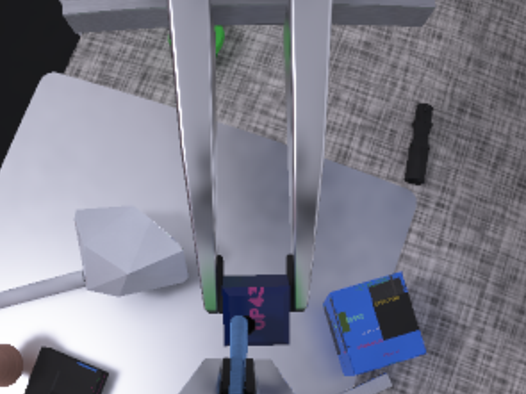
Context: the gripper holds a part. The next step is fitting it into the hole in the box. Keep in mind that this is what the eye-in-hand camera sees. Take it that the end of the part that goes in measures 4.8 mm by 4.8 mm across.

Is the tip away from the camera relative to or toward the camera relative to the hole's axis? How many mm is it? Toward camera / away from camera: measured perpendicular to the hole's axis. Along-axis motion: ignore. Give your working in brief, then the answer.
Tip at (239, 323), hole at (245, 325)
Gap along the axis ≈ 0.4 mm
Pushed straight in, it lands at (239, 323)
Its miss has a component of 2.4 px toward the camera
Scale that way ≈ 3.22 px/mm
Offset = 2.4 / 3.22 = 0.7 mm
So: Toward, 0.7 mm

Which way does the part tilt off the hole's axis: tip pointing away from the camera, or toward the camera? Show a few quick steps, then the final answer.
If it were straight, the part would be seen about 18° from end-on
It's seen about 13° from end-on
Its tail end leans 18 - 13 = 5° toward the camera, so its tip points away from the camera
So: Away

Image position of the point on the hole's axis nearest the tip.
(245, 326)
